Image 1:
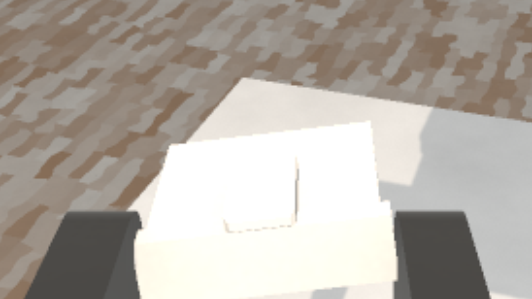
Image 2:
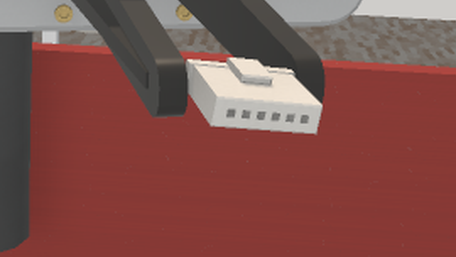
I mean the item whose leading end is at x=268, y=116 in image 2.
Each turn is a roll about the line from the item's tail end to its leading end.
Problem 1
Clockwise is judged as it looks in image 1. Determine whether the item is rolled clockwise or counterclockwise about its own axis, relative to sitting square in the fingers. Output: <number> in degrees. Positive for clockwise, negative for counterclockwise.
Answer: -7
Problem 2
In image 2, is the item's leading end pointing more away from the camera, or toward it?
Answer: Toward
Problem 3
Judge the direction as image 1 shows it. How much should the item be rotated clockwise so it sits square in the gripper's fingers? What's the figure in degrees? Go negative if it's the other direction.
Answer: 7
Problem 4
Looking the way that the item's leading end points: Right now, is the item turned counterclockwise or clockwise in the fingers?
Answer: Counterclockwise
